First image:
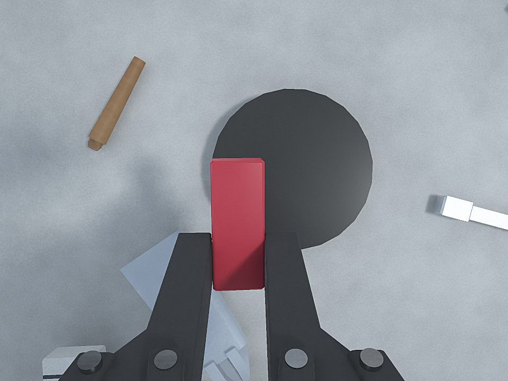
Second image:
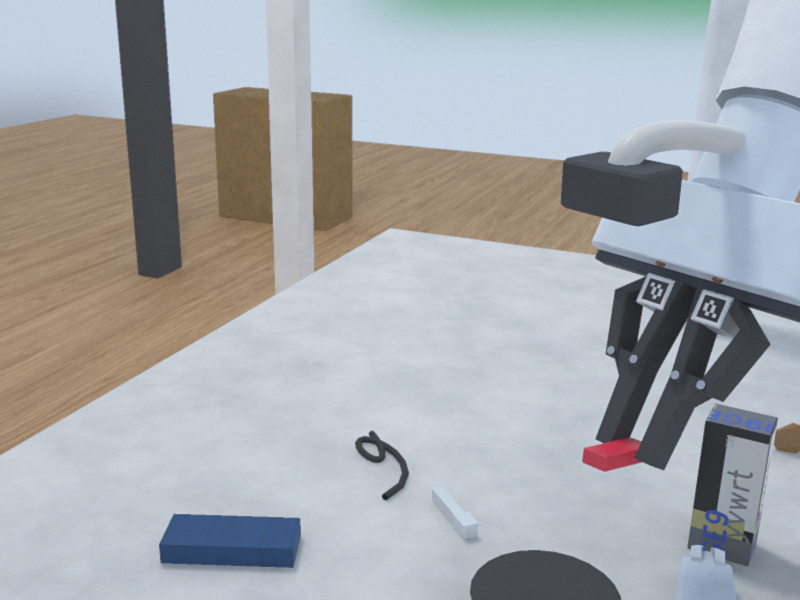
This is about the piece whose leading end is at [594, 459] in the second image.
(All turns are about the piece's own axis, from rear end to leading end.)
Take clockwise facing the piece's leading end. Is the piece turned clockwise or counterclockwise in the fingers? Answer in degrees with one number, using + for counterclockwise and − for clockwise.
4
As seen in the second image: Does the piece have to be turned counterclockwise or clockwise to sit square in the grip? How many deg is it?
clockwise, 4 degrees
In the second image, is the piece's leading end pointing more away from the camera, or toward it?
toward
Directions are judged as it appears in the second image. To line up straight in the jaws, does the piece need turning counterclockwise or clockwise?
clockwise
